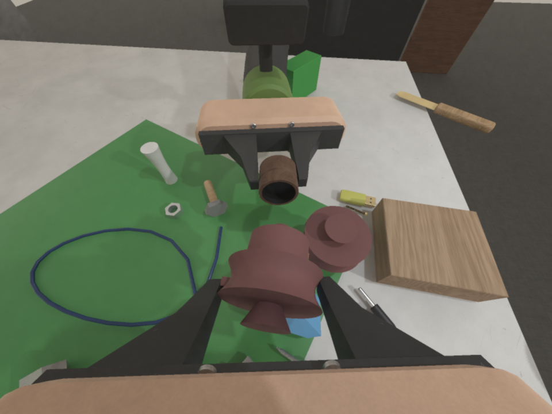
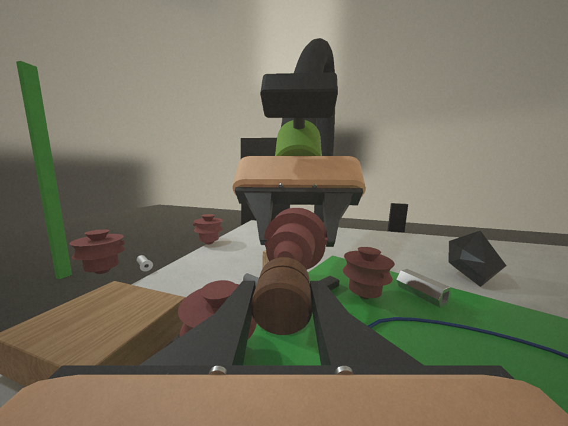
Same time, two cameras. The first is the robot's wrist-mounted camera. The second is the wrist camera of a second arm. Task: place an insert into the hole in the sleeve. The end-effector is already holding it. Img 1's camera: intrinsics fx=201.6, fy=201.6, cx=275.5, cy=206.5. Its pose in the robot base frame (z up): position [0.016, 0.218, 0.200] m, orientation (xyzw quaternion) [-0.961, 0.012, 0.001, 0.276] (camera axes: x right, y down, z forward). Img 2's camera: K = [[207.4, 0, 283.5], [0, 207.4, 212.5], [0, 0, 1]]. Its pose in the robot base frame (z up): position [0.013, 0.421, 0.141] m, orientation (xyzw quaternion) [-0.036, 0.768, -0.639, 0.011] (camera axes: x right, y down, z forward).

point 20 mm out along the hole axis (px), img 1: [279, 215]
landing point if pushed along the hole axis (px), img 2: [283, 282]
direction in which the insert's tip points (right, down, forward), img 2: [-0.25, 0.28, -0.93]
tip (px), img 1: [281, 229]
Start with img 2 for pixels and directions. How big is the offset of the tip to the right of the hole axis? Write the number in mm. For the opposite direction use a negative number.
-0.7
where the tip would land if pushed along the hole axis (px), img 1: [279, 195]
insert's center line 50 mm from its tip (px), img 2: [298, 234]
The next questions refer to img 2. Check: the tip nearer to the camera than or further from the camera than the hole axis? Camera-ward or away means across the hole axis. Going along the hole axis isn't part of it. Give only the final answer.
further
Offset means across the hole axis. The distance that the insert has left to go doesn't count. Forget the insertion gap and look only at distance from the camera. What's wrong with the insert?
Too far from the camera.
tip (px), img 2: [285, 259]
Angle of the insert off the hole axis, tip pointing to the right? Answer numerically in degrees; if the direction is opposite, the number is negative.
-10
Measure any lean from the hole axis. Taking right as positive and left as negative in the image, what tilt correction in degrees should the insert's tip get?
10°
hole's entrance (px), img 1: [278, 193]
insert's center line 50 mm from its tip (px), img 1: [268, 311]
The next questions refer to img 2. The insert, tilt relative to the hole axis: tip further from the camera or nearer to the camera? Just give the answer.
further
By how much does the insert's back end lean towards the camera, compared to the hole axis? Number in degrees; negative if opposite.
3
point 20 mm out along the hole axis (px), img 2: [286, 263]
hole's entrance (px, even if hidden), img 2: [284, 279]
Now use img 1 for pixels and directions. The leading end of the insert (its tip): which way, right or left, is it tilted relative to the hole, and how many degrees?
Right, 10°
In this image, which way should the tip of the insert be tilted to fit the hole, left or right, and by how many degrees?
Left, 10 degrees
